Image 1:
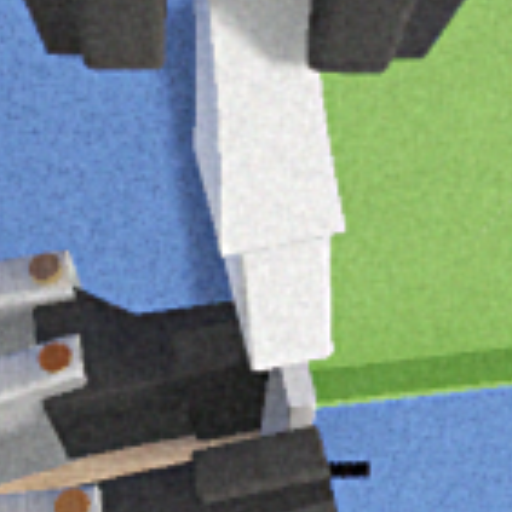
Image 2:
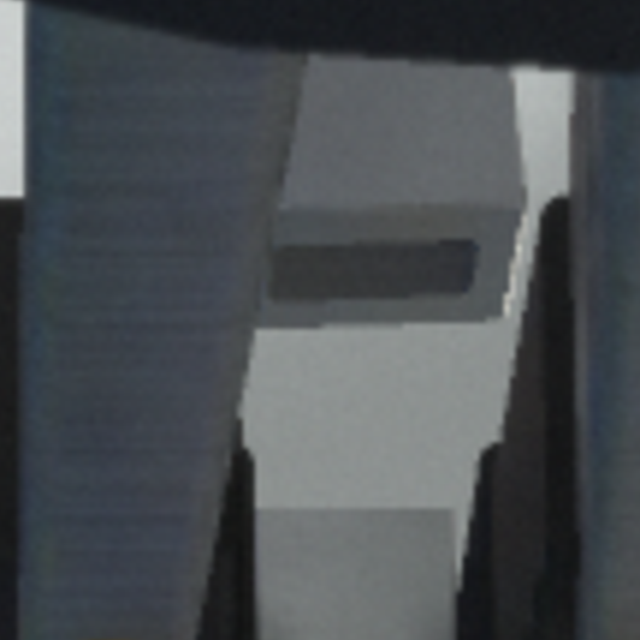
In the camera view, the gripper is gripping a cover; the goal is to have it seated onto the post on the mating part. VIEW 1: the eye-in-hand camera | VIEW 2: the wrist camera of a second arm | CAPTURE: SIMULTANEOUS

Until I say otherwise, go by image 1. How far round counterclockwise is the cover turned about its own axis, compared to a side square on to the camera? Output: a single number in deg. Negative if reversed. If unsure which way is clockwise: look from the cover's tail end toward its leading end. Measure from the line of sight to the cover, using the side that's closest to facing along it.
+8
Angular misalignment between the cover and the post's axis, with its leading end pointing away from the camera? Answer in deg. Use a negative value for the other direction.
-1
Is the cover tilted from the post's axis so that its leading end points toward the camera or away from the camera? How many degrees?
toward, 1°
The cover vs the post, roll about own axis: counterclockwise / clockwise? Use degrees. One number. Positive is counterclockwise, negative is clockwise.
+2
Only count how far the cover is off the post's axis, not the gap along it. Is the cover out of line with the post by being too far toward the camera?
Yes
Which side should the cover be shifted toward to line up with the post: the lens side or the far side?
the far side
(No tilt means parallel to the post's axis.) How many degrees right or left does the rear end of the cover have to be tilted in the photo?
8° right.
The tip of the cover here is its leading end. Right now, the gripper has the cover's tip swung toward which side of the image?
Right
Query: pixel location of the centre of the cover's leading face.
(277, 308)
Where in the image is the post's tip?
(295, 368)
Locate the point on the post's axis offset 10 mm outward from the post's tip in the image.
(303, 321)
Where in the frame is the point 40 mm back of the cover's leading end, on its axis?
(255, 34)
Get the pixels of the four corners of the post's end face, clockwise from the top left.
(273, 334), (300, 332), (317, 404), (289, 407)
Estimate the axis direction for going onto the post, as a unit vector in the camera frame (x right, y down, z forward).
[0.00, 0.55, 0.83]
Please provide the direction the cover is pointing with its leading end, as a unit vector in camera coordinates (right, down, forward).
[0.13, 0.59, 0.80]
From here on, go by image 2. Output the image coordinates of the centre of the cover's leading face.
(372, 271)
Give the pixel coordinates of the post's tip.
(352, 530)
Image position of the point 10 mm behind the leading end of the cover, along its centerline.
(359, 123)
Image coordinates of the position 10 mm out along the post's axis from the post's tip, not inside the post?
(350, 390)
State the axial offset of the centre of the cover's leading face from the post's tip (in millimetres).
15 mm
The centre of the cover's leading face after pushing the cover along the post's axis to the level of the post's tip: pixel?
(376, 478)
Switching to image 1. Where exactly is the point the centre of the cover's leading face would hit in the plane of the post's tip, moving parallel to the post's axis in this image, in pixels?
(266, 379)
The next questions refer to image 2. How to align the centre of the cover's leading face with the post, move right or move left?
left
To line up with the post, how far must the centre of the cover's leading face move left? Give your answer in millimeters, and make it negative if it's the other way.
+1
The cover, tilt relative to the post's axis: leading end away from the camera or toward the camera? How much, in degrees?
away, 7°
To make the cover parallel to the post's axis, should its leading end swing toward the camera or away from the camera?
toward
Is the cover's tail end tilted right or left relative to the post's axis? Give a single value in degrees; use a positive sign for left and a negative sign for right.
+3
